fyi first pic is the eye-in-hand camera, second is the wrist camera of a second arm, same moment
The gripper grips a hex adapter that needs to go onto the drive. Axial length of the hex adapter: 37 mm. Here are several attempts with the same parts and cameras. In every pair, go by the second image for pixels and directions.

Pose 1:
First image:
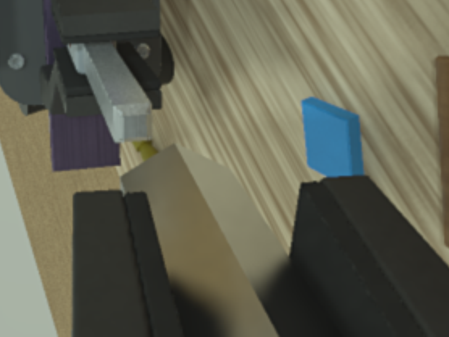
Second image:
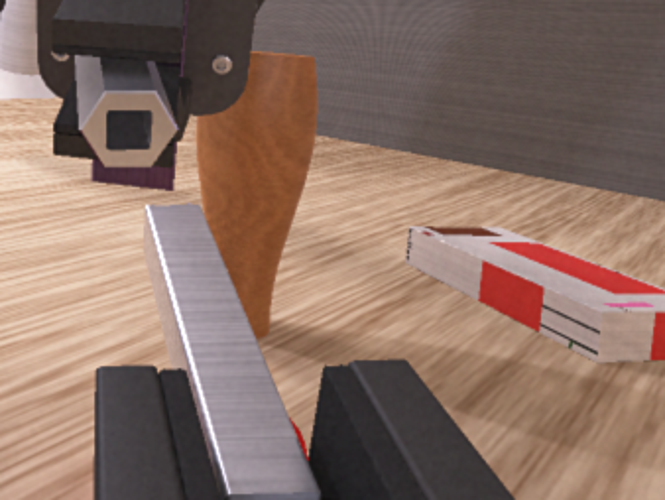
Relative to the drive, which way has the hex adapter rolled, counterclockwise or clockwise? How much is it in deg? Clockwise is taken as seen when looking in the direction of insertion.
0.0°

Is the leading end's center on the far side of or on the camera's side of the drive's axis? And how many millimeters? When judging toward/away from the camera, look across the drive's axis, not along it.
1.3 mm to the camera's side

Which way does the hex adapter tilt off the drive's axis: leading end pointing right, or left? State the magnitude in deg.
2.3° left

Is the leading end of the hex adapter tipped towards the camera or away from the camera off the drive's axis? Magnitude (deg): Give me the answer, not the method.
1.8° away

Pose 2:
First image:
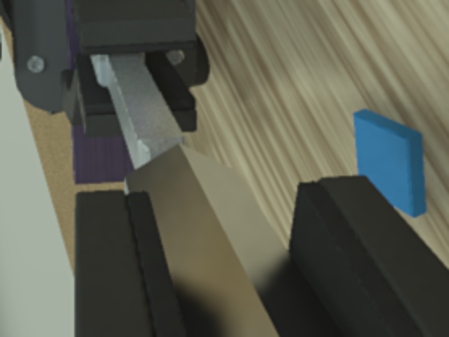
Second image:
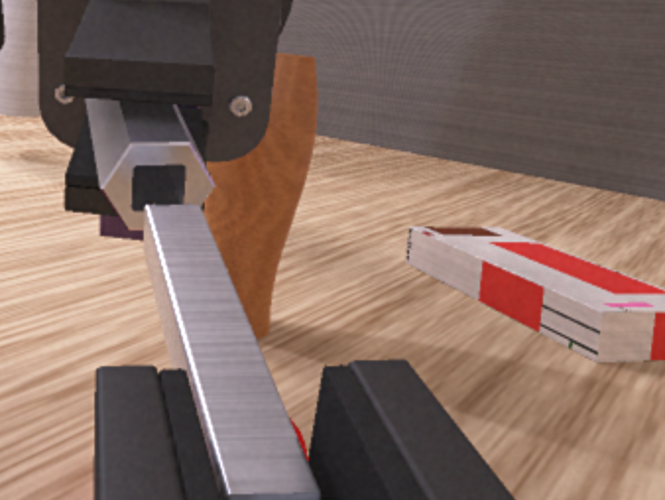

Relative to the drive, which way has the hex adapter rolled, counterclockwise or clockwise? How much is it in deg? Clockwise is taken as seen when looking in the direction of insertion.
0.0°

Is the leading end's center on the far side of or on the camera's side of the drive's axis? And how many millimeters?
0.0 mm

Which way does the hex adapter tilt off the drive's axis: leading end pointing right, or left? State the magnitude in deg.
0.0°

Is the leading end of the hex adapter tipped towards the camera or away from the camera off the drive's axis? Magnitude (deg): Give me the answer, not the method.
0.0°
